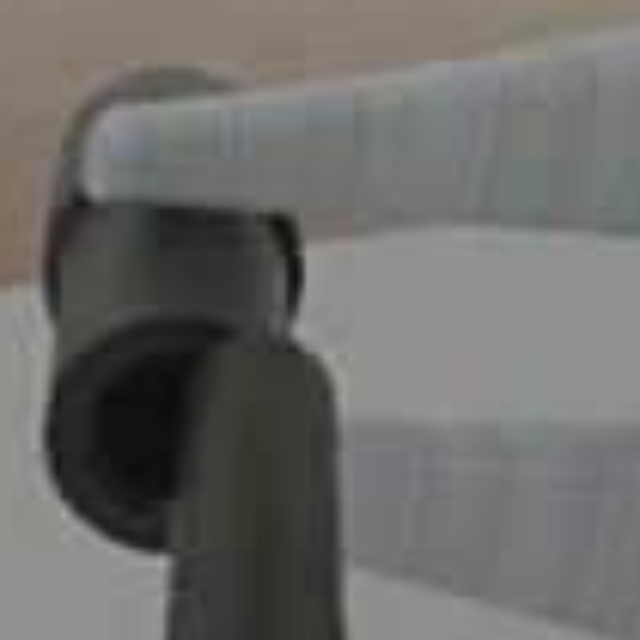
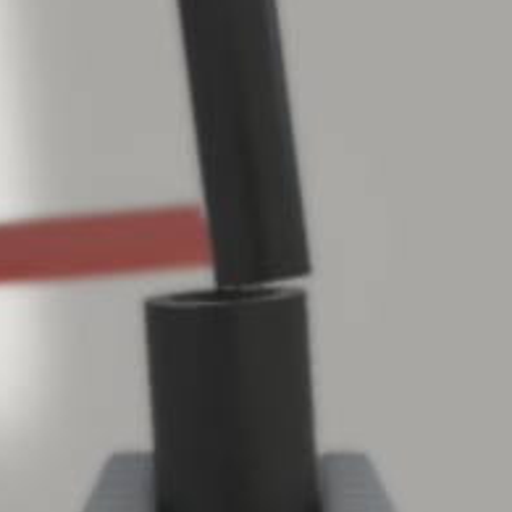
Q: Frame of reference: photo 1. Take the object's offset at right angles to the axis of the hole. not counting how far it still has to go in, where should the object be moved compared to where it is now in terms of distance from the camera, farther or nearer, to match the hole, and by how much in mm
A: farther, 2.8 mm

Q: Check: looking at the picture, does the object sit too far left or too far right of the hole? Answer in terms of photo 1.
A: Too far right

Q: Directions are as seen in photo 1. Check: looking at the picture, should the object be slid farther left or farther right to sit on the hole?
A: Farther left

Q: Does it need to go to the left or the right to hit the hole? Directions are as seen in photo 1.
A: left

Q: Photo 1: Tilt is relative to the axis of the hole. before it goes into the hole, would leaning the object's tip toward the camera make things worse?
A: yes

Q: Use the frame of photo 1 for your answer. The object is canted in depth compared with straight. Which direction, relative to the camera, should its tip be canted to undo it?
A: Away from the camera

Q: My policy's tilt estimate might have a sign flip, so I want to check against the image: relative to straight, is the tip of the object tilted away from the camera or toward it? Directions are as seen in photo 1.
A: The tip is tilted toward the camera.

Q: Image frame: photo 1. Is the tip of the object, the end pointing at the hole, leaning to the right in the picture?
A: Yes

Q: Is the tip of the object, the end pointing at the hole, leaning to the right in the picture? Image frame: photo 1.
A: Yes

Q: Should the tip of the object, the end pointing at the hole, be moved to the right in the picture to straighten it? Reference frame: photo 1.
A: No
